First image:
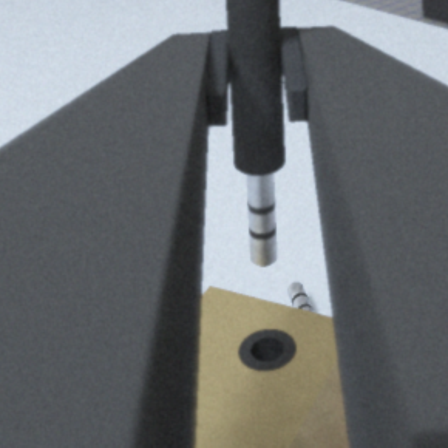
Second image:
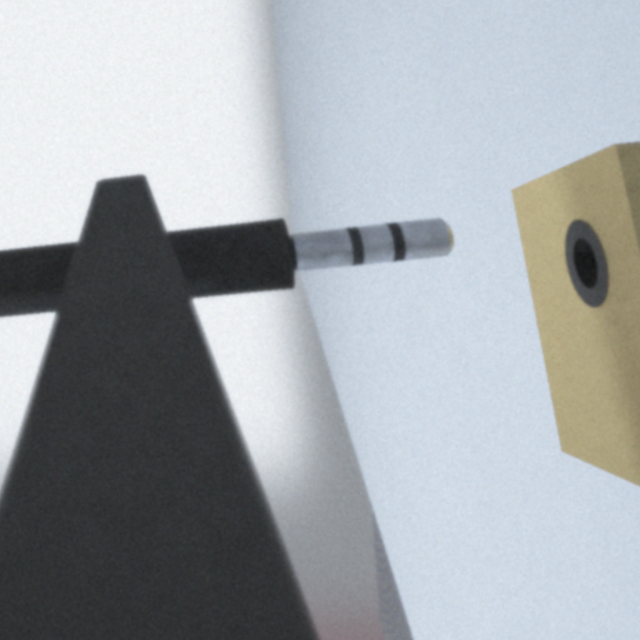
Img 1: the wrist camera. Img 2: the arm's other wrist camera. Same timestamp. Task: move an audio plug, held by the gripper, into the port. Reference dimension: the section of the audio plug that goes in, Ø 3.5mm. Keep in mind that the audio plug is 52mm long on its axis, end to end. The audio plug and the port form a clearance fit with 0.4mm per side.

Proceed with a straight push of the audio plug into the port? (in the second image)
No. Tilt the audio plug's rear end 2.3 degrees up in the image and 3.8 degrees away from the camera, pivoting on its leading end. Shift the audio plug 3.0 mm down in the image and 1.4 mm toward the camera. Then push it straight in.
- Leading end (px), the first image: (263, 260)
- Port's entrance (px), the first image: (267, 349)
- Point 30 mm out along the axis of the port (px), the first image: (249, 122)
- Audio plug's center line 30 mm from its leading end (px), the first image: (254, 40)
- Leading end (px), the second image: (448, 236)
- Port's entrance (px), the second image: (585, 263)
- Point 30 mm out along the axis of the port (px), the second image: (221, 284)
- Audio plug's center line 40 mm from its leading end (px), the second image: (13, 282)
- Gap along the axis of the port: 9.8 mm
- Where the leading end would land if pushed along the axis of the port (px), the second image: (571, 227)
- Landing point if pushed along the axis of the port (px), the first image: (269, 330)
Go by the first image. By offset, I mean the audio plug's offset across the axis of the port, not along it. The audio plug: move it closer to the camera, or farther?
Closer
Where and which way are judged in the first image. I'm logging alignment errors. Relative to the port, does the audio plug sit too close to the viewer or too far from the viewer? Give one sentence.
It sits too far from the viewer.
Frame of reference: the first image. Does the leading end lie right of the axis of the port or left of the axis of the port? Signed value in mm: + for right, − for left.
0.5
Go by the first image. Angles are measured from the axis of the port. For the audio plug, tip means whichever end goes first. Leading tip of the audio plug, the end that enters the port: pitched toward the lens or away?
Away
